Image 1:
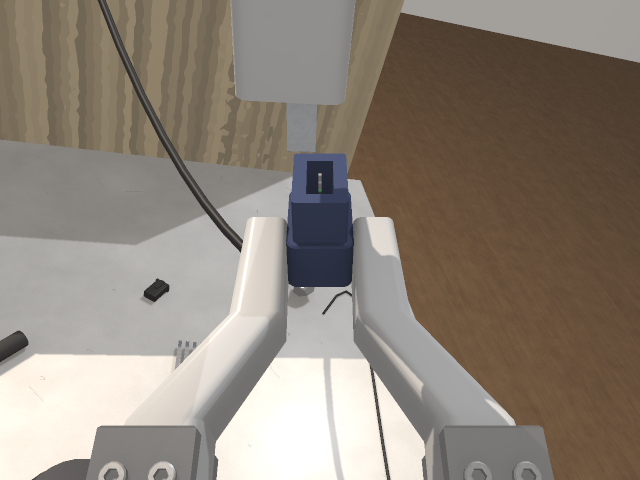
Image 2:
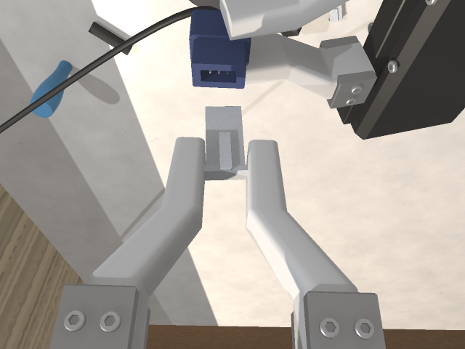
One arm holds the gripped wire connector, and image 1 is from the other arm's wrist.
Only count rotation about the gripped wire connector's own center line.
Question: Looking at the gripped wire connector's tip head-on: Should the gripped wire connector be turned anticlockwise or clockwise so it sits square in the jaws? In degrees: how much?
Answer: Anticlockwise, 0.1 deg
